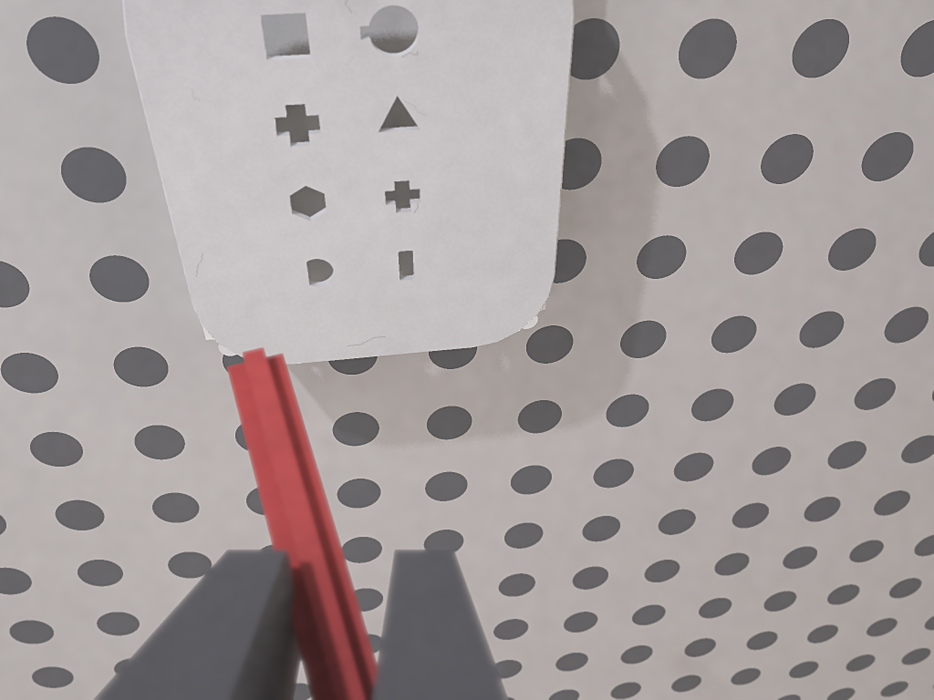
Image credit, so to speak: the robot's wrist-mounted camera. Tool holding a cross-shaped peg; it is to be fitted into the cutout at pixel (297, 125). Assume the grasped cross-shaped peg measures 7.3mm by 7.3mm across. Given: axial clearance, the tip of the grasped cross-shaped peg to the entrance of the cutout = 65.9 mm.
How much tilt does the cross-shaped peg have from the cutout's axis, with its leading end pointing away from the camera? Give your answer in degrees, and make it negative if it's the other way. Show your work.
If it were straight, the cross-shaped peg would be seen about 39° from end-on
It's seen about 55° from end-on
Its tail end leans 55 - 39 = 16° farther from the camera, so its leading end points closer to the camera
Final answer: -16
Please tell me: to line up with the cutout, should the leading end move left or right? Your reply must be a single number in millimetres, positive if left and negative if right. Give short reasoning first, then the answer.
Leading end at [255, 364], cutout at [297, 125]
Gap along the axis ≈ 65.9 mm
Pushed straight in, it lands at [271, 148]
Its miss has a component of 24.7 px left
Scale that way ≈ 5.4 px/mm
Offset = 24.7 / 5.4 = 4.6 mm
Final answer: -4.6
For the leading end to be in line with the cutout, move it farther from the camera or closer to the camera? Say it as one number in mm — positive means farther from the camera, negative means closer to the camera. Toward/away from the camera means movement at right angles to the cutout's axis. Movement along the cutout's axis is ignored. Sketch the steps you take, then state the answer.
Leading end at [255, 364], cutout at [297, 125]
Gap along the axis ≈ 65.9 mm
Pushed straight in, it lands at [271, 148]
Its miss has a component of 25.7 px farther from the camera
Scale that way ≈ 4.93 px/mm
Offset = 25.7 / 4.93 = 5.2 mm
Final answer: -5.2
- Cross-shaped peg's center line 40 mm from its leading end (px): [339, 662]
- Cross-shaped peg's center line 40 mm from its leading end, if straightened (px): [236, 631]
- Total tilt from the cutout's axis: 21°
